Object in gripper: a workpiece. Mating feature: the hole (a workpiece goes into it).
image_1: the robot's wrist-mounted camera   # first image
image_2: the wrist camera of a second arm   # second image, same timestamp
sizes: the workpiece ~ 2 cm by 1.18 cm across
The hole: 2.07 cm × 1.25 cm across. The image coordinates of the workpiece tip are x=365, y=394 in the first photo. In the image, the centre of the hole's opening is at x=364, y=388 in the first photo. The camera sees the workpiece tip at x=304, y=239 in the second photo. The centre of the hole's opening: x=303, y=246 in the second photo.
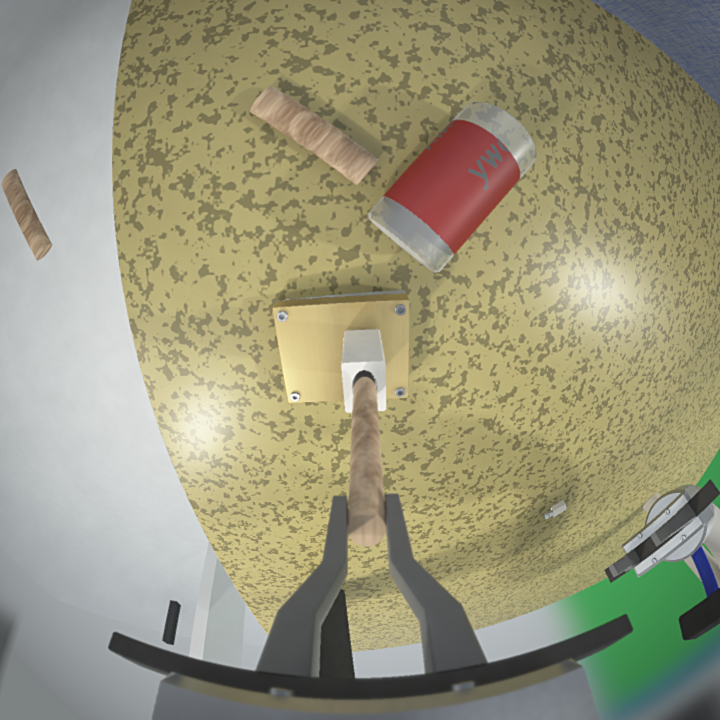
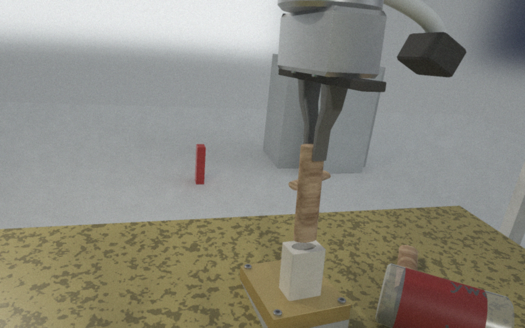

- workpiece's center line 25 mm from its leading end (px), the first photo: x=365, y=426
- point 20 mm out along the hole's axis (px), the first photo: x=365, y=411
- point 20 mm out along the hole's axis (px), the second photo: x=306, y=223
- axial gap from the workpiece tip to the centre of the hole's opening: 6 mm
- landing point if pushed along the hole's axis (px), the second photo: x=304, y=246
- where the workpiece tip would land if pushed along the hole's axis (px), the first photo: x=364, y=387
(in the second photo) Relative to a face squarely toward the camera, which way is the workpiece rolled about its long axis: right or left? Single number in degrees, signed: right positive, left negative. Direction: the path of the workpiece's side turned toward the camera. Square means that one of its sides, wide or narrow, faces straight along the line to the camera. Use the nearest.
28
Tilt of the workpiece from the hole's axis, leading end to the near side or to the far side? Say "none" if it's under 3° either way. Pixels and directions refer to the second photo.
none
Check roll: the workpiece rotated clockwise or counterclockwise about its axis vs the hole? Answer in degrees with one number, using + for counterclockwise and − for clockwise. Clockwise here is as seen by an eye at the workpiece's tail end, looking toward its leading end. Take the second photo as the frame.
-1
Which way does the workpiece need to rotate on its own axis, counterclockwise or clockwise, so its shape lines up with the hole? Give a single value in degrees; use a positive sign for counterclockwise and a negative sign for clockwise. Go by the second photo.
1
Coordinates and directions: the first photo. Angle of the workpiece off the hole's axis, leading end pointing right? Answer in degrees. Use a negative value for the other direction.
1
